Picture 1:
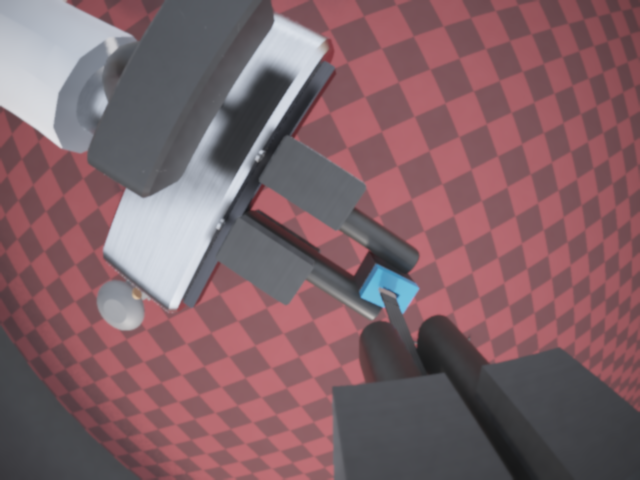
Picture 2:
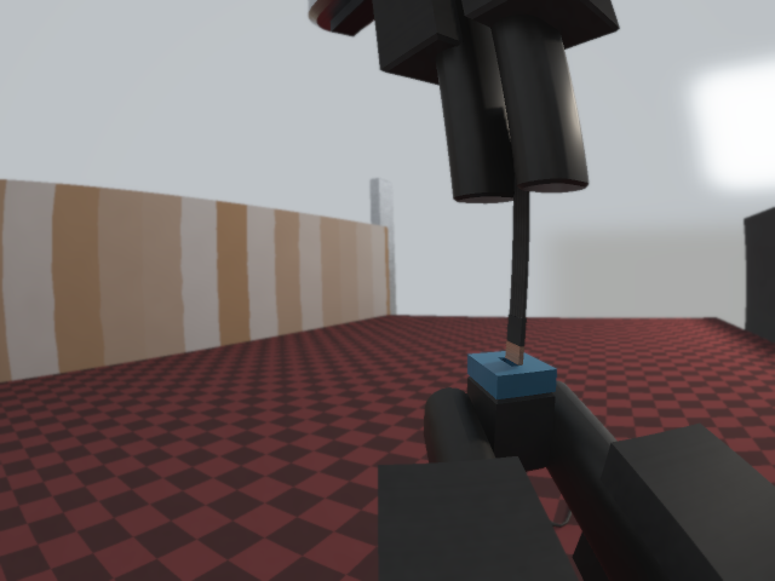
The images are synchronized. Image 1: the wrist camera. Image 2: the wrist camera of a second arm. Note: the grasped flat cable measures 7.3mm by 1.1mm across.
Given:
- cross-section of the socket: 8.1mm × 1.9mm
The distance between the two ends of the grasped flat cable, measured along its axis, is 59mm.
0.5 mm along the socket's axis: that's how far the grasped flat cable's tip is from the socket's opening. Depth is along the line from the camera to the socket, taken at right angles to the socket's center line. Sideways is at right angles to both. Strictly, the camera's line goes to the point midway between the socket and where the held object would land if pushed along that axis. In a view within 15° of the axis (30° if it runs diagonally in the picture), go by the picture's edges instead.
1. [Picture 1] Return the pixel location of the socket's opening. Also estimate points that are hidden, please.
(390, 292)
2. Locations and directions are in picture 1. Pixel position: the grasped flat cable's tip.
(386, 291)
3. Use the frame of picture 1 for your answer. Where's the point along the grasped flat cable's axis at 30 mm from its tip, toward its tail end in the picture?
(402, 334)
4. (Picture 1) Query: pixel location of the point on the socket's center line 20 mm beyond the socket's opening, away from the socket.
(403, 316)
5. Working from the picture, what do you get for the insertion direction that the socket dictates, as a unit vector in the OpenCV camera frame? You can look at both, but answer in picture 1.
[-0.02, -0.27, 0.96]
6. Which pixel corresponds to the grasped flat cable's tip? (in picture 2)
(513, 361)
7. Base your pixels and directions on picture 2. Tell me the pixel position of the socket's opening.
(509, 361)
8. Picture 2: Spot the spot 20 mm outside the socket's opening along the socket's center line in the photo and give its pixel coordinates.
(510, 272)
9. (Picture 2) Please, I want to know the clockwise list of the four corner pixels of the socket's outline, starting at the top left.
(498, 357), (506, 356), (520, 365), (512, 366)
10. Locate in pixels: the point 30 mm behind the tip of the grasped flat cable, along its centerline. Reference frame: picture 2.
(521, 224)
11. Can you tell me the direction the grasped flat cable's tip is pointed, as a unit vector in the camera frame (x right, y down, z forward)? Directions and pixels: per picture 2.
[-0.03, 1.00, 0.06]
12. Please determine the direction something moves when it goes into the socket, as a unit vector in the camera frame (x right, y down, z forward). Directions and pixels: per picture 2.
[0.03, 1.00, 0.07]
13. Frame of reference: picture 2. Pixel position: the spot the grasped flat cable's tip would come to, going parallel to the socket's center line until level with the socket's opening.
(513, 363)
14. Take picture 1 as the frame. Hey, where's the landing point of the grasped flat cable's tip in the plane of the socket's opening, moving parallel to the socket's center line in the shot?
(386, 290)
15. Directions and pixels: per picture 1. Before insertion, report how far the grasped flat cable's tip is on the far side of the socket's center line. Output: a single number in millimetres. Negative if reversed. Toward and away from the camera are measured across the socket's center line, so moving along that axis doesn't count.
-1.7
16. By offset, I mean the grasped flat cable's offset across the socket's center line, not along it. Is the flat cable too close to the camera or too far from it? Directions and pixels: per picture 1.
Too close
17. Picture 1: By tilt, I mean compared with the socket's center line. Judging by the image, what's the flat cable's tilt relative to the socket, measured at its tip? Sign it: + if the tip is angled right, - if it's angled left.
3.0°
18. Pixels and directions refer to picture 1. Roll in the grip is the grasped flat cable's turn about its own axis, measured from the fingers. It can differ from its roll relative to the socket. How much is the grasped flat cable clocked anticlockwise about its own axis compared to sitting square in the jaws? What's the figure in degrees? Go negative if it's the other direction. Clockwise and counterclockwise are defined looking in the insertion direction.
-28.7
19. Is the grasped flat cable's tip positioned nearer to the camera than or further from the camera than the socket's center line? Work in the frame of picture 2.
nearer
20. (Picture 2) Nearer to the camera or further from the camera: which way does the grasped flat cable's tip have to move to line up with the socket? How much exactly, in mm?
further, 1.9 mm
